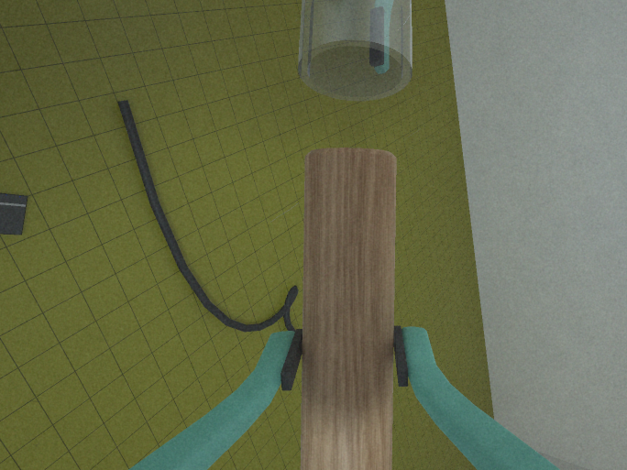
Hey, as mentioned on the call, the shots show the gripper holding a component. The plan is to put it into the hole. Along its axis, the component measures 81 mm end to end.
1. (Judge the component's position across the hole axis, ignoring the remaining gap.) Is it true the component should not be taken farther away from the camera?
No

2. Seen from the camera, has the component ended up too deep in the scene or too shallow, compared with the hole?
Too shallow

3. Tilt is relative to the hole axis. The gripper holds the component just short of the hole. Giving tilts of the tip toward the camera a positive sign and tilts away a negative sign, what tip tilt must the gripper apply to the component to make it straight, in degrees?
-14°

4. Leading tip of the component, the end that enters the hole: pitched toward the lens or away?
Toward the lens

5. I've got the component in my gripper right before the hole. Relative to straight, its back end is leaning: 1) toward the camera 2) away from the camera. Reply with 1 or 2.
2
